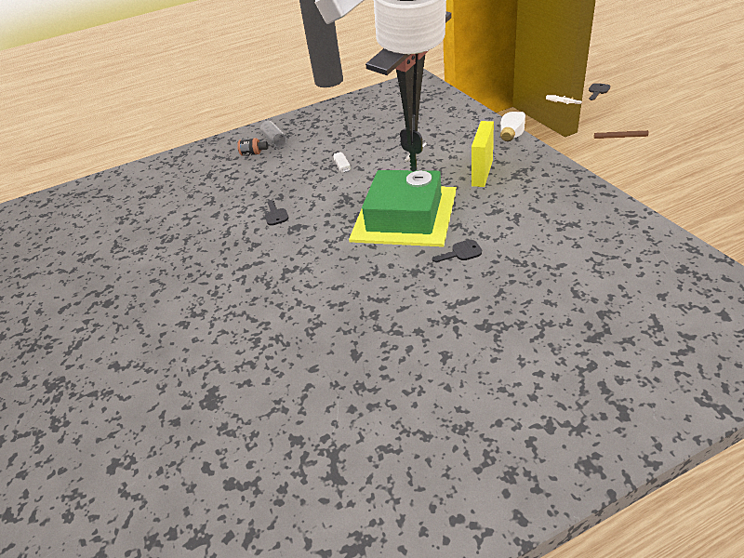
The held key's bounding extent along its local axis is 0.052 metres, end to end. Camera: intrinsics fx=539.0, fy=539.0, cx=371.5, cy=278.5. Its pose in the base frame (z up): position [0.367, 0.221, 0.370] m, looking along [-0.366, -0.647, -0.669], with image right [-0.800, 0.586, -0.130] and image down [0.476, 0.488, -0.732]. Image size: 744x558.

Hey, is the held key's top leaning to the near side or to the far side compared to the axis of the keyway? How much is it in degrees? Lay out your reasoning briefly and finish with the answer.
If it were straight, the held key would be seen about 59° from end-on
It's seen about 56° from end-on
Its top leans 59 - 56 = 3° to the near side, so its bottom points to the far side
Final answer: 3° to the near side
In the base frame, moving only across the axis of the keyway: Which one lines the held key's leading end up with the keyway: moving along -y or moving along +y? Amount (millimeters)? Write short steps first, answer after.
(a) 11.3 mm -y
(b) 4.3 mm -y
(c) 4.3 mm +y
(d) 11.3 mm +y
Move right ≈ 5.5 mm, along [-0.80, 0.60, 0.00]
Move to the far side ≈ -10.0 mm, along [-0.60, -0.80, 0.00]
y: 5.5 × 0.6 + -10.0 × -0.8 = 11.3 mm
Final answer: d
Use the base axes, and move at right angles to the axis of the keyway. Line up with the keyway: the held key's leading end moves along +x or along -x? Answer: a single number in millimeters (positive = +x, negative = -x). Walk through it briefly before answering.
Move right ≈ 5.5 mm, along [-0.80, 0.60, 0.00]
Move to the far side ≈ -10.0 mm, along [-0.60, -0.80, 0.00]
x: 5.5 × -0.8 + -10.0 × -0.6 = 1.6 mm
Final answer: 1.6
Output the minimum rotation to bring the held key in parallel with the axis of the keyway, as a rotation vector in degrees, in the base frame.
[3, -1, 0]
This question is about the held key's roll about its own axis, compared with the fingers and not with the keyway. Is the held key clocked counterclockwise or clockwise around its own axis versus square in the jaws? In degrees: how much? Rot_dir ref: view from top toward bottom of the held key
Hard to tell from this view: probably between 48° clockwise and 7° counterclockwise. I'd look again from closer, or from another side.
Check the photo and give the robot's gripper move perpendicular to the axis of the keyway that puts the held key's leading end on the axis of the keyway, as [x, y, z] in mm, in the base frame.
[1.6, 11.3, 0.0]
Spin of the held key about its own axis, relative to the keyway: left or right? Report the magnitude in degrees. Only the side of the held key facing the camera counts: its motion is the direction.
Hard to tell from this view: probably between 67° left and 12° left. I'd look again from closer, or from another side.
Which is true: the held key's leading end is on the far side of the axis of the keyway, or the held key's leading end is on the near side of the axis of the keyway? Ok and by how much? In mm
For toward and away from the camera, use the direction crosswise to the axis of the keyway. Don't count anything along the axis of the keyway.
10.0 mm to the far side
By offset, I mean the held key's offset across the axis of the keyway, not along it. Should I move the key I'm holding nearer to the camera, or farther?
I should move it nearer.
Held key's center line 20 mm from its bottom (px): (412, 156)
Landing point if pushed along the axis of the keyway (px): (413, 173)
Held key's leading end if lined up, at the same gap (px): (418, 175)
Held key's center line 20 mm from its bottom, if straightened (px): (412, 155)
